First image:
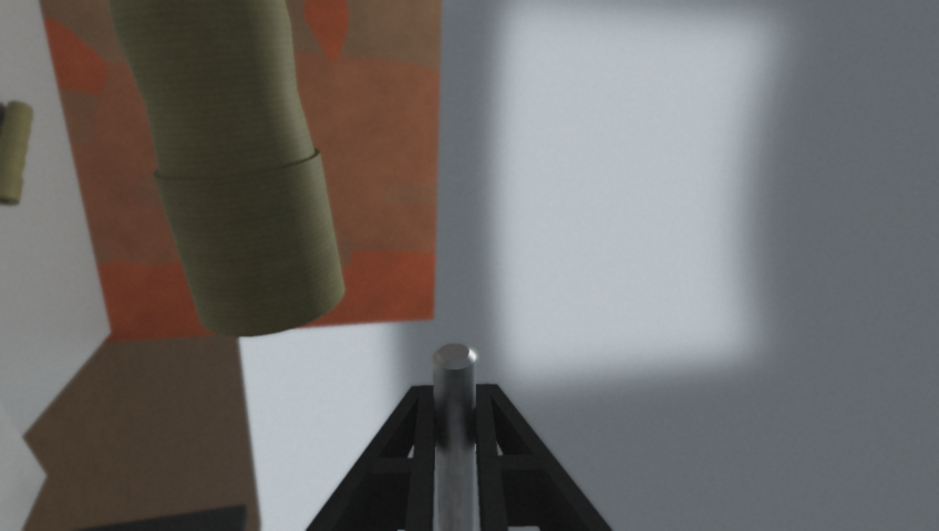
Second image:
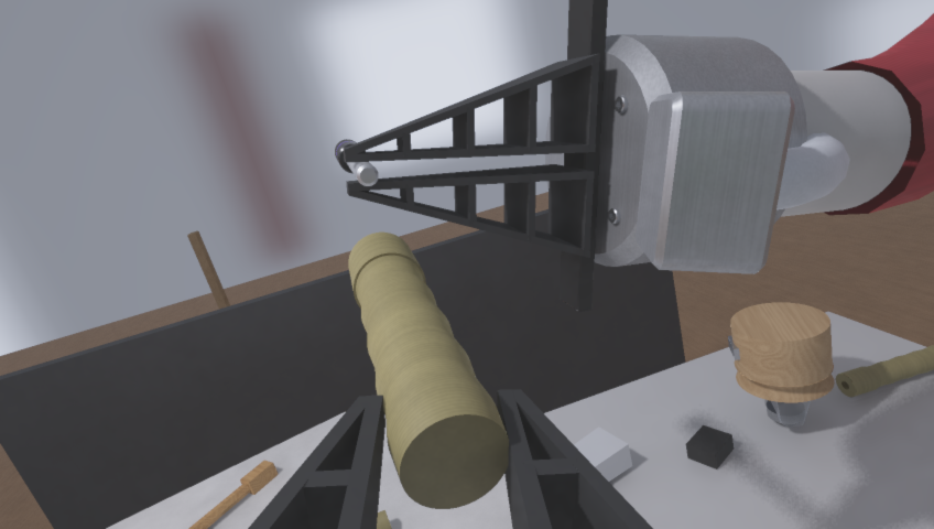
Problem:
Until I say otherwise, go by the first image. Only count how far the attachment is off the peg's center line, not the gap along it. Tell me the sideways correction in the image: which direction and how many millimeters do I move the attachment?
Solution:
Right, 22.5 mm

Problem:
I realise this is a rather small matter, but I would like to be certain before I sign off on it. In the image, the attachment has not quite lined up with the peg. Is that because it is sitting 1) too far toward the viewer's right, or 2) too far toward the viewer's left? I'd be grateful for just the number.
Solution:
2

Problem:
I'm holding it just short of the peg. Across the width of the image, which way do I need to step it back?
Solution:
To the right.

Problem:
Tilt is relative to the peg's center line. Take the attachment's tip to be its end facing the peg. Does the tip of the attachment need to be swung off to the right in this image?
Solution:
No.
